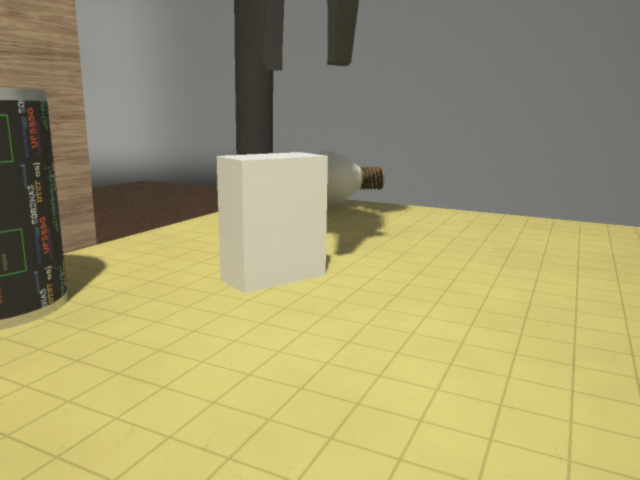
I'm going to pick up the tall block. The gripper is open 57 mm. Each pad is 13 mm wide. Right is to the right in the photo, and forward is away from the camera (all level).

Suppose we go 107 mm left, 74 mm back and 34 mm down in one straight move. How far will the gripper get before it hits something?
About 125 mm
